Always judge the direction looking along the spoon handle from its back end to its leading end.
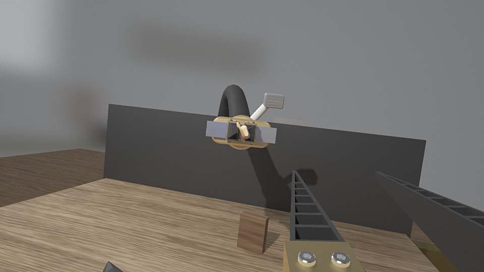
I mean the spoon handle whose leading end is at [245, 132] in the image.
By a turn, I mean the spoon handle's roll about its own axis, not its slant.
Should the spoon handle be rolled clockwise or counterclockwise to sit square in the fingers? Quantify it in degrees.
26° counterclockwise
